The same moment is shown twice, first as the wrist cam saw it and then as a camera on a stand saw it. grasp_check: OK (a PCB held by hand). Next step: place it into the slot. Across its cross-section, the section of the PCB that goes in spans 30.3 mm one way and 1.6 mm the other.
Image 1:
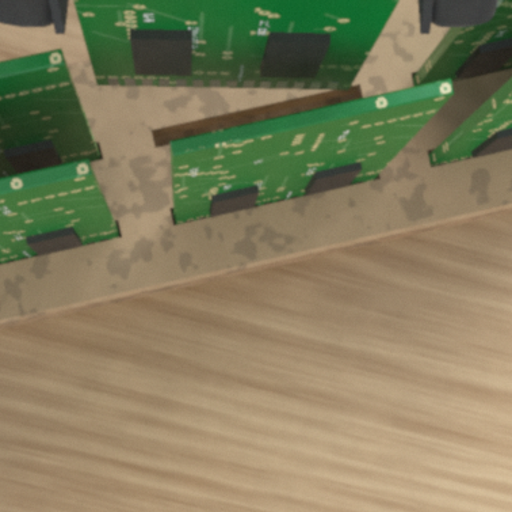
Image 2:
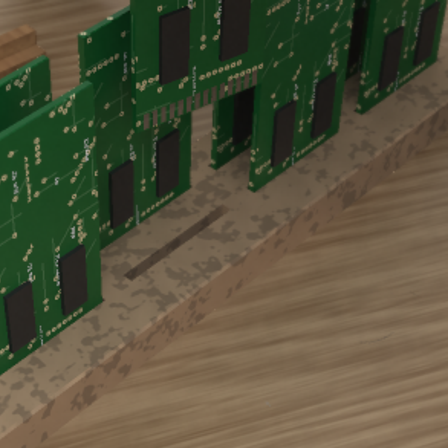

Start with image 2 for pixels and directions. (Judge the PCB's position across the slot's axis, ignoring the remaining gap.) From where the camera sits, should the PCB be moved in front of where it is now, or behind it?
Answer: in front

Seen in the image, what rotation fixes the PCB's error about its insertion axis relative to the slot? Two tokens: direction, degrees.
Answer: anticlockwise 13

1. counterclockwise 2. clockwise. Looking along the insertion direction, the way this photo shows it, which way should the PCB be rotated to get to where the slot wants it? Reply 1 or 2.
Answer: 1

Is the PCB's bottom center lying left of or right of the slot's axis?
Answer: Right

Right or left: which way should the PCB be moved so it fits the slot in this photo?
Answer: left

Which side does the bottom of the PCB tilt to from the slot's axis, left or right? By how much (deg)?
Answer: 0°
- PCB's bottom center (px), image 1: (223, 81)
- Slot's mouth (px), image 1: (258, 115)
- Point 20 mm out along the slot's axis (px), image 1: (267, 83)
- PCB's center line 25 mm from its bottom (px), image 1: (232, 22)
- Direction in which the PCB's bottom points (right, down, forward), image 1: [-0.08, -0.11, 0.99]
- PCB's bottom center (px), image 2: (198, 106)
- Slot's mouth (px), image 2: (178, 241)
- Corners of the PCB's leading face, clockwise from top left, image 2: (132, 130), (257, 79), (261, 83), (136, 134)
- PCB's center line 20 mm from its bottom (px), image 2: (200, 19)
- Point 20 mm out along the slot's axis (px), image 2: (179, 167)
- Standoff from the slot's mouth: 31.2 mm
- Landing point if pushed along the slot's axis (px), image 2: (194, 224)
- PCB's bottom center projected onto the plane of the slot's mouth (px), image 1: (216, 132)
